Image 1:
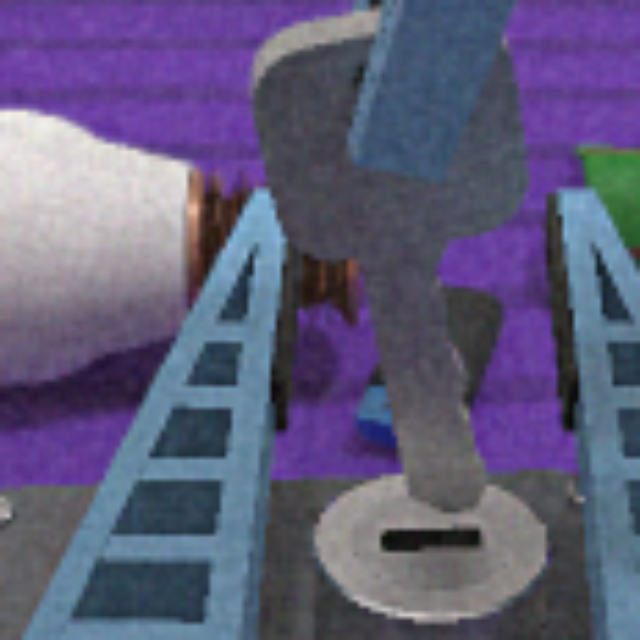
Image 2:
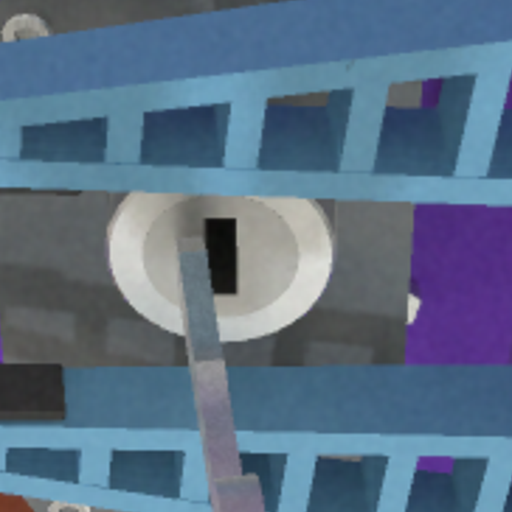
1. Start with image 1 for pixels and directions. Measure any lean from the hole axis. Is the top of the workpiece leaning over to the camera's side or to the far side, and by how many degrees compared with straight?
To the camera's side, 10 degrees.

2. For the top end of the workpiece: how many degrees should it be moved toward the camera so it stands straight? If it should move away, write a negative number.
-10°

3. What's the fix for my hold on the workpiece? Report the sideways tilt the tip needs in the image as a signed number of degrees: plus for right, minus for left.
-10°

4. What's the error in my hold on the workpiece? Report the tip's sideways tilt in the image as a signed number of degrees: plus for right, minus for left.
10°

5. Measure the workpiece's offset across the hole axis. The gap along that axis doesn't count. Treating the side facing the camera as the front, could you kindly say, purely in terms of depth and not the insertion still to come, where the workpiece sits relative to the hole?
Behind it

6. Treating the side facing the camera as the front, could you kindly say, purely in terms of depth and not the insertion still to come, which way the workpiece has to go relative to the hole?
Toward the front

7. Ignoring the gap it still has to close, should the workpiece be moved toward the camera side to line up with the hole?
Yes

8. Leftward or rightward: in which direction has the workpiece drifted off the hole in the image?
Rightward

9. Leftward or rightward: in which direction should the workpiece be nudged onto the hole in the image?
Leftward

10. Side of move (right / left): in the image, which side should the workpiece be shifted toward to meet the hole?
Left
